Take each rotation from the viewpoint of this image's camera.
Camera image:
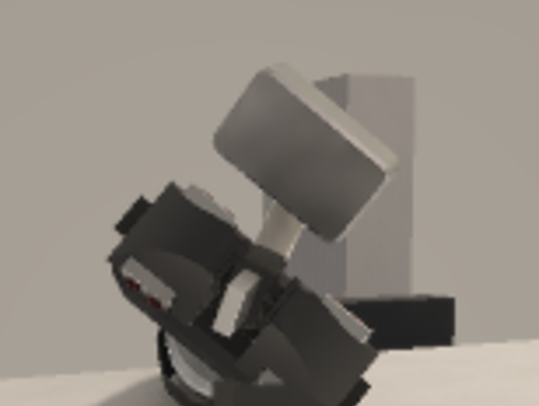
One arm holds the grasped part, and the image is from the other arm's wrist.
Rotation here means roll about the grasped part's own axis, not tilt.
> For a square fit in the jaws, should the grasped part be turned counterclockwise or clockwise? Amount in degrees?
16° clockwise
